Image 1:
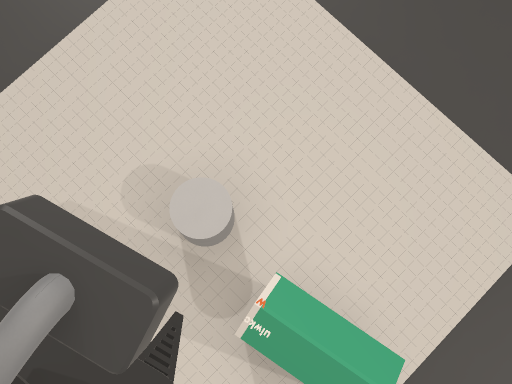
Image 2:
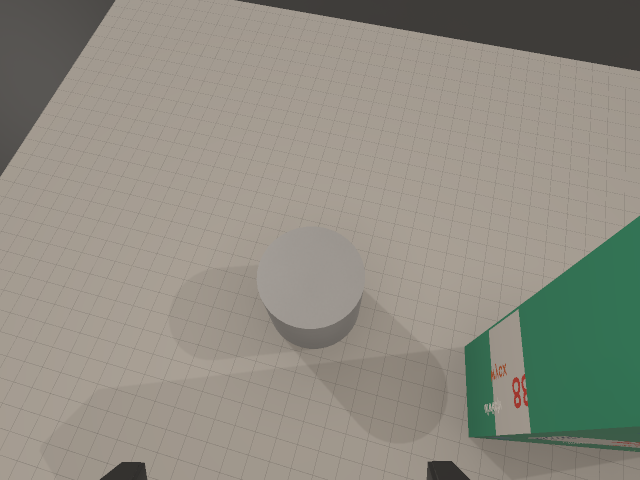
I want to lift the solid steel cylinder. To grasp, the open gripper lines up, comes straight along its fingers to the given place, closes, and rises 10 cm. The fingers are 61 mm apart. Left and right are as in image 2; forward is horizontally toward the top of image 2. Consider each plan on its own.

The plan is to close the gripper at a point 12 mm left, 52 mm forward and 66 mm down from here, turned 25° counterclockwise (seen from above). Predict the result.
A finger hits the carton on the way in.

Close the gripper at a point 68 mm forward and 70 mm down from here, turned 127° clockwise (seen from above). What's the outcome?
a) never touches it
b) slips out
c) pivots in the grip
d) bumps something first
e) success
e

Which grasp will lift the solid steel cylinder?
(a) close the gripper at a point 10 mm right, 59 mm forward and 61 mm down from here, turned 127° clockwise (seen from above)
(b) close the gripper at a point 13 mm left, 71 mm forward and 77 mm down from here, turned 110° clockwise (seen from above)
(a)

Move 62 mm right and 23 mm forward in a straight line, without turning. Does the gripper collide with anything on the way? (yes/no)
yes

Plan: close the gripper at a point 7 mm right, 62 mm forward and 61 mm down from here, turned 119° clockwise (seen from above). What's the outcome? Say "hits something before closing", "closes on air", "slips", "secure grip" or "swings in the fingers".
secure grip

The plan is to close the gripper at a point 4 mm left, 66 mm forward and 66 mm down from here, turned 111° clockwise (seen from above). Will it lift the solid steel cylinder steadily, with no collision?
Yes.

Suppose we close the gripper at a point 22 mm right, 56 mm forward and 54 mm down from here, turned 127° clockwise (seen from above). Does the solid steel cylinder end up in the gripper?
No.

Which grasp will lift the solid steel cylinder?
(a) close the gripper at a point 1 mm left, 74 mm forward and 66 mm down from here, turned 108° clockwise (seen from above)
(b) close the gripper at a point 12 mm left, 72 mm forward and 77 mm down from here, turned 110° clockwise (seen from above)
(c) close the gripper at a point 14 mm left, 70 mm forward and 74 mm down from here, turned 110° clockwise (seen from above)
(a)

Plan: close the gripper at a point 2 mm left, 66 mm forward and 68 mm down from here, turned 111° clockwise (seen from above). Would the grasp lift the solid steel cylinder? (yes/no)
yes

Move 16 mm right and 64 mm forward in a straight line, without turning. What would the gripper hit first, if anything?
The carton
